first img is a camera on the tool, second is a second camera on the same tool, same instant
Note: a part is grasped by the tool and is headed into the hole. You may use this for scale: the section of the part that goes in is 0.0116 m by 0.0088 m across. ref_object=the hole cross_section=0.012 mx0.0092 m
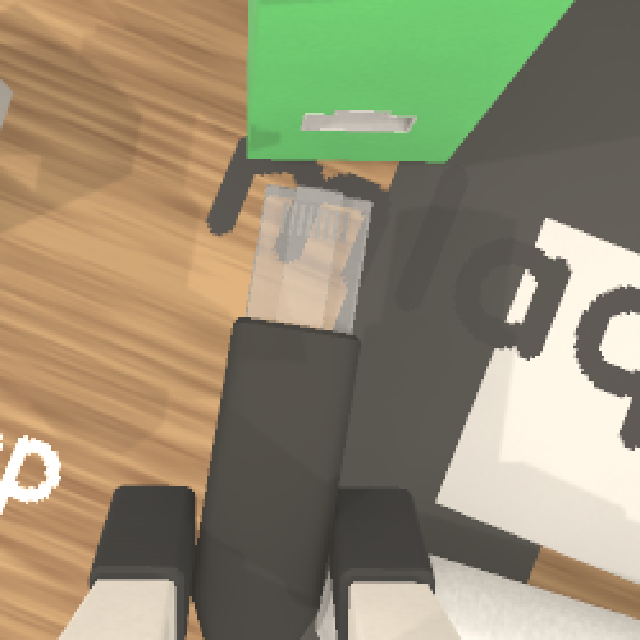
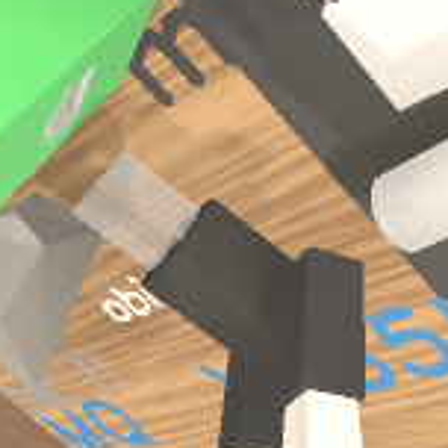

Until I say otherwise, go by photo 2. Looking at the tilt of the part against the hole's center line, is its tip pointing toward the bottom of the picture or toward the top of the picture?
up

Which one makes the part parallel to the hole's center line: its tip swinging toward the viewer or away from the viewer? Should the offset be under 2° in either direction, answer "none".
away
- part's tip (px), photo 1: (318, 197)
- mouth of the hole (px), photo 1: (357, 123)
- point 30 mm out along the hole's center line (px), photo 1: (356, 383)
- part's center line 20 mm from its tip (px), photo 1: (289, 375)
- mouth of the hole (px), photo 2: (70, 105)
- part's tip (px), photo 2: (97, 180)
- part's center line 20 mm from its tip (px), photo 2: (200, 259)
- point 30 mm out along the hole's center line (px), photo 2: (236, 209)
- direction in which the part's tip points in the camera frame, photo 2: [-0.75, -0.63, -0.18]
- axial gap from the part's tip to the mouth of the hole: 9.7 mm
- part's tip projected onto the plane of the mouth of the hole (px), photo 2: (41, 146)
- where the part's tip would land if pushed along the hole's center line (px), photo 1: (319, 110)
